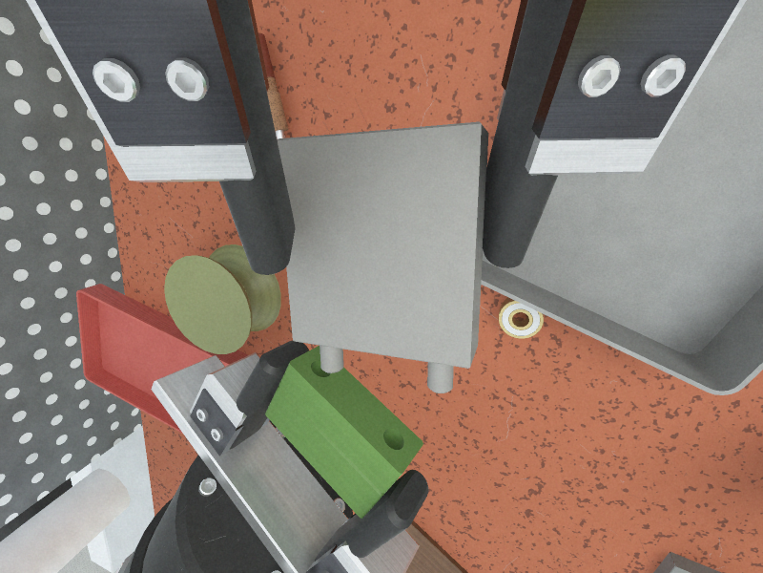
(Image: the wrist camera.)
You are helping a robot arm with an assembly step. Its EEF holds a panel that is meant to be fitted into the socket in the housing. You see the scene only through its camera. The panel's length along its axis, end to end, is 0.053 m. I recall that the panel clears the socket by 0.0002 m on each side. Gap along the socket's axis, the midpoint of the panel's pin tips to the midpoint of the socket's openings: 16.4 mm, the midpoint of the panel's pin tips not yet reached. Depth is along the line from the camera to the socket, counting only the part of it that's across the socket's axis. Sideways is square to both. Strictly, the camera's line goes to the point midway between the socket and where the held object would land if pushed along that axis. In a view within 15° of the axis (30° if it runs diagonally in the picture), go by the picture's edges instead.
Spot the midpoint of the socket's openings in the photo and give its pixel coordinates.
(356, 402)
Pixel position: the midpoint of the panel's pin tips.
(383, 378)
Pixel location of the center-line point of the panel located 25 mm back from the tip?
(381, 274)
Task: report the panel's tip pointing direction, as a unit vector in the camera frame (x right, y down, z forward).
[0.02, 0.97, 0.25]
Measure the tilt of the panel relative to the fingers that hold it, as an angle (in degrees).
34
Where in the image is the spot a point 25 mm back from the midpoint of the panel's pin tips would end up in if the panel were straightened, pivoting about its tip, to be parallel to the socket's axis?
(437, 298)
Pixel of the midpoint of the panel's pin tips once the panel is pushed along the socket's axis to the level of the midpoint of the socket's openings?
(355, 419)
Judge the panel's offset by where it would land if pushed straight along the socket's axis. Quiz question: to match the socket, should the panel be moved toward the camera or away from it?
Away from it
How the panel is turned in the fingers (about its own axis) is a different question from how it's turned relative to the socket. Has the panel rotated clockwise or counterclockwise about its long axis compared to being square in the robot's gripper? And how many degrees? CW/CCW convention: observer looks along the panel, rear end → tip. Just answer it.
24 degrees clockwise
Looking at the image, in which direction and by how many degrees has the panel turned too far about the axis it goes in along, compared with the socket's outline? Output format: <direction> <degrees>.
counterclockwise 9
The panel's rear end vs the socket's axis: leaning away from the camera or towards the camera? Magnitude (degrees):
6 degrees away
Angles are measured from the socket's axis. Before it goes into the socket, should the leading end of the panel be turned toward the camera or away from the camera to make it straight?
away
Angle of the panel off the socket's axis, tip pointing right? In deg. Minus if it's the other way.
31
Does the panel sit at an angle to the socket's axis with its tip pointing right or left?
Right
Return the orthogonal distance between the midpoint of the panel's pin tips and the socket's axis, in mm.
6
